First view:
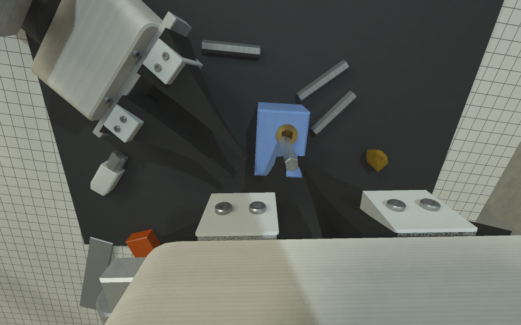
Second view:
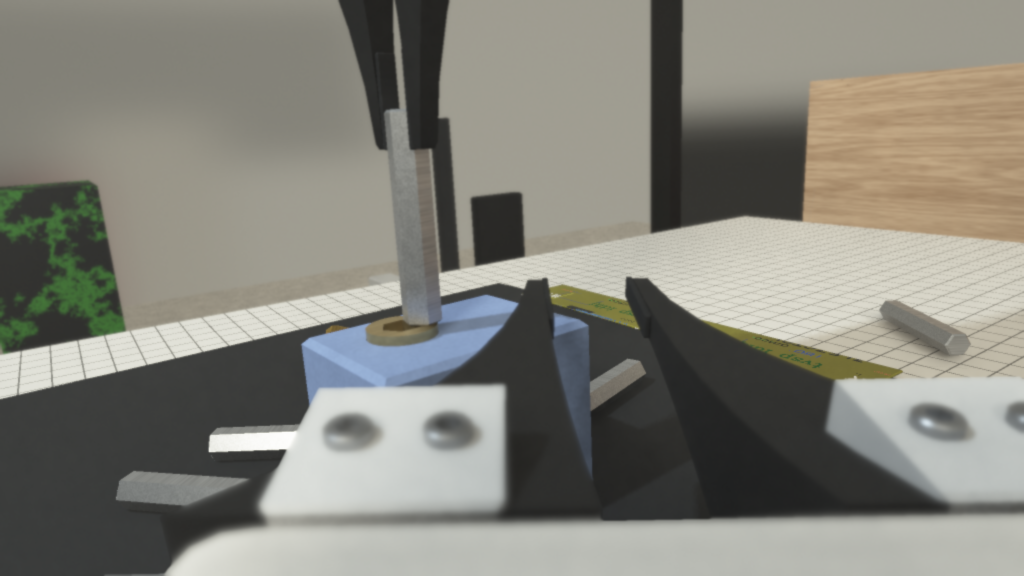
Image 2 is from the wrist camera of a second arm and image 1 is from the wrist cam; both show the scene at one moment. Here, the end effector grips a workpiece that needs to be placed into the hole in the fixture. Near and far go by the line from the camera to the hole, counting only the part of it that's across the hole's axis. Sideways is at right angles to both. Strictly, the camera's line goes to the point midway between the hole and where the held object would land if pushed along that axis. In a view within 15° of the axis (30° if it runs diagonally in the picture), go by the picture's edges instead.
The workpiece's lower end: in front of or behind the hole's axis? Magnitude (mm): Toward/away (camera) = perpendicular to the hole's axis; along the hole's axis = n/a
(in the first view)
3.3 mm behind
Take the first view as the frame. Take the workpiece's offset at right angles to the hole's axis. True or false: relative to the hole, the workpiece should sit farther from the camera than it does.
False
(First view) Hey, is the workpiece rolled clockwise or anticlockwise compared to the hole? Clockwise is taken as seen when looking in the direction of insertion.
Anticlockwise
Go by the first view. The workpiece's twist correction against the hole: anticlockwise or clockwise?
The twist correction is clockwise.
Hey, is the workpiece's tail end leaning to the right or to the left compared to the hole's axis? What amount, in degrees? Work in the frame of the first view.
0 deg
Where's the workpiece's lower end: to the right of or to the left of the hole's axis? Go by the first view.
Left
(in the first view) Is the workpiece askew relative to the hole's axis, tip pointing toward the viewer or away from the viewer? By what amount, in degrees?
0 deg
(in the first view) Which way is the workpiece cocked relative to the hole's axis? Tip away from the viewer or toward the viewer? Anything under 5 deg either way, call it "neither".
neither
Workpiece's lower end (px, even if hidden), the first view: (284, 141)
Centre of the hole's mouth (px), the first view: (287, 135)
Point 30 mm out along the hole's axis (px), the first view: (292, 149)
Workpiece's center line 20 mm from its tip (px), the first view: (287, 150)
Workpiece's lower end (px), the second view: (422, 321)
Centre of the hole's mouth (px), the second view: (401, 325)
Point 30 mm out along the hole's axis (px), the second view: (388, 181)
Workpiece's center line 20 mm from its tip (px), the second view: (414, 228)
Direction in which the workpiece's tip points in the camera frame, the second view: [0.05, 0.97, 0.24]
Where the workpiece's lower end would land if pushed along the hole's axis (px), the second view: (423, 322)
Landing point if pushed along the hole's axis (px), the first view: (284, 141)
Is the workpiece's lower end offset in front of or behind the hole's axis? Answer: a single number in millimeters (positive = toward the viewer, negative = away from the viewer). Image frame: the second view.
-0.8
